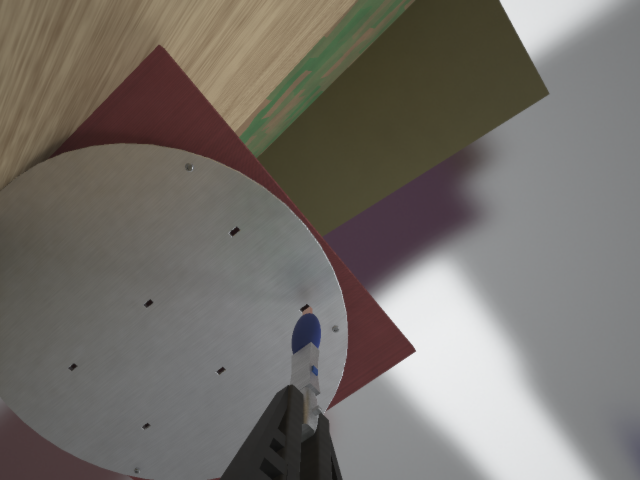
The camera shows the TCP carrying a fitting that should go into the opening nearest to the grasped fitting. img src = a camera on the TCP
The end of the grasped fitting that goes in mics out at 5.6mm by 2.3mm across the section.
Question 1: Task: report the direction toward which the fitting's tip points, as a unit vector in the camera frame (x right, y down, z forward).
[-0.01, -0.27, 0.96]

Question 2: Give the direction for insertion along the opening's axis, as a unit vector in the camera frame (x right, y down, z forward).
[-0.01, -0.27, 0.96]

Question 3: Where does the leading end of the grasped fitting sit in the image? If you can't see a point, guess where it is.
x=307, y=310

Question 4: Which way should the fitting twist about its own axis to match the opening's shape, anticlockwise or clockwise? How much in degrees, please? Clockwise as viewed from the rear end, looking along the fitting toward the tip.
Hard to tell from this view: somewhere between 5° clockwise and 24° anticlockwise. A closer look or another angle would help.

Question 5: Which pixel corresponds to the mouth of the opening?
x=304, y=308

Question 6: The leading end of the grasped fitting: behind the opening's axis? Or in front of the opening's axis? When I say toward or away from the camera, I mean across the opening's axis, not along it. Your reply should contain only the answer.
in front

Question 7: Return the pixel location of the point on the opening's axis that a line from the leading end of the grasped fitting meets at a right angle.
x=304, y=314

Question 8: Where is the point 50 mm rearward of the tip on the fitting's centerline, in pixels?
x=304, y=370

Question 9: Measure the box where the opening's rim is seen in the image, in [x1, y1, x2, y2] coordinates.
[299, 304, 310, 312]

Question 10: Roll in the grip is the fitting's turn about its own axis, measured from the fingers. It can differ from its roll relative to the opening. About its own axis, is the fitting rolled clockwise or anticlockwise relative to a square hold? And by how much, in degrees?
Hard to tell from this view: probably between 23° clockwise and 5° anticlockwise. I'd look again from closer, or from another side.

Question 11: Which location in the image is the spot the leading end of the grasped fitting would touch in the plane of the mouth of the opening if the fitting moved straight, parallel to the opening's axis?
x=308, y=304

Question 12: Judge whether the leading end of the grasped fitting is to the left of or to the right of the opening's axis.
right

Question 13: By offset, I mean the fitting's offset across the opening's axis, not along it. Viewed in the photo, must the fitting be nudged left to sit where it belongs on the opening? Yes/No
Yes

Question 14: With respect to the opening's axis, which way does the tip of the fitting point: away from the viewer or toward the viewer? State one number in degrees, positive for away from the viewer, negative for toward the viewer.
0
